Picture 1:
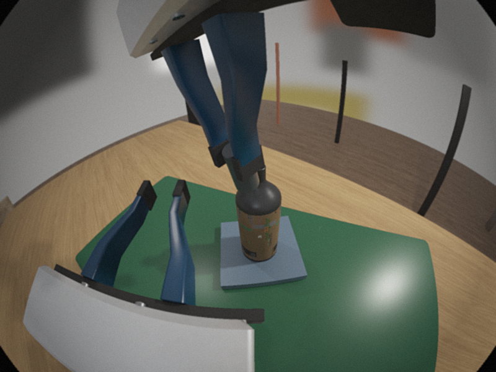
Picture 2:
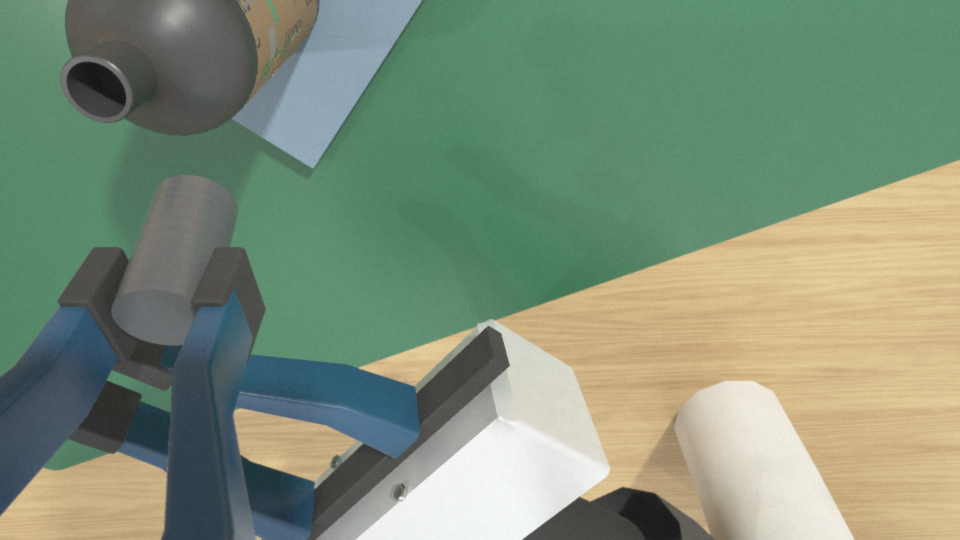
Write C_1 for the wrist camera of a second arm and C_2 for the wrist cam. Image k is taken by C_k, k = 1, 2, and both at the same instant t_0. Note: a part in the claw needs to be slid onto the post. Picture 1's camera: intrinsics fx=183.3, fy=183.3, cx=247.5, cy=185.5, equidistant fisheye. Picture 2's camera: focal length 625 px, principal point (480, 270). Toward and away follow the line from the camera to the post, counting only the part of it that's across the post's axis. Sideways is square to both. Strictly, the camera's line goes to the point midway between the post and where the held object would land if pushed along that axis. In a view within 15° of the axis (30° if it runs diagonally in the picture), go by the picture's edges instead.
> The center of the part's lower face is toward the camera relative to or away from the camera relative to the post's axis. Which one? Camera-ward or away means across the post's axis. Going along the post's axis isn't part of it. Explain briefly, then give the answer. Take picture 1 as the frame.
Picture 1: leading end at (247, 183), post at (257, 166)
Picture 2: leading end at (197, 204), post at (96, 90)
Let g be the gap along the axis, d the offset away from picture 1's camera, and s the offset to the right in picture 1
s ≈ -8.3 mm
In picture 1 it looks -11.5 mm out along the axis: 0.87 g + 0.5 d + 0.02 s = -11.5
In picture 2 it looks 28.1 mm across the axis (down is positive): -0.93 d - 0.37 s = 28.1
Solving: g = 2.4 mm, d = -26.9 mm
Answer: Toward

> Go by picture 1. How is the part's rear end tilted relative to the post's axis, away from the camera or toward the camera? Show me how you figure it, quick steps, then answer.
If it were straight, the part would be seen about 55° from end-on
It's seen about 42° from end-on
Its rear end leans 55 - 42 = 13° toward the camera, so its leading end points away from the camera
Answer: Toward

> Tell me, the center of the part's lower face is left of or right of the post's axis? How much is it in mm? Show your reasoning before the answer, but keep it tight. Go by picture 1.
Leading end at (247, 183), post at (257, 166)
Gap along the axis ≈ 2.5 mm
Pushed straight on, it lands at (247, 186)
Its miss has a component of 11.0 px left
Scale that way ≈ 1.33 px/mm
Offset = 11.0 / 1.33 = 8.3 mm
Answer: 8.3 mm left

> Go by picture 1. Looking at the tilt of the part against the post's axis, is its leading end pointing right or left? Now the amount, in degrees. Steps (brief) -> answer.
Leading end at (247, 183)
10 mm back along its center line: (244, 173)
If it were straight, that would be at (246, 170)
The difference has a component of 2.3 px left
At about 1.53 px/mm, that's 2.3 / 1.53 = 1.5 mm
Its rear end leans asin(1.5 / 10) = 9° that way, so its leading end points right
Answer: 9° right

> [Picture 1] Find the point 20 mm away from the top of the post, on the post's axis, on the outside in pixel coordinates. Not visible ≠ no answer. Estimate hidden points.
(256, 143)

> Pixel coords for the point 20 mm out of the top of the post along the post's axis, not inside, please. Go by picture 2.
(38, 125)

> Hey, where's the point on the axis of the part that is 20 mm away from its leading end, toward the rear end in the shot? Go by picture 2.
(176, 274)

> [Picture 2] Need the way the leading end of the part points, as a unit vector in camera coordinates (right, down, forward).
[-0.10, -0.75, 0.66]

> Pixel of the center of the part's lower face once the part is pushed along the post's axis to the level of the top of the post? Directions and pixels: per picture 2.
(201, 199)

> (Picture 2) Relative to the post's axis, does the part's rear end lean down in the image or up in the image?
Down

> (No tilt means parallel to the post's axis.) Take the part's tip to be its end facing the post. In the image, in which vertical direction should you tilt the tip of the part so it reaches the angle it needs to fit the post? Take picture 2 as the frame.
Down
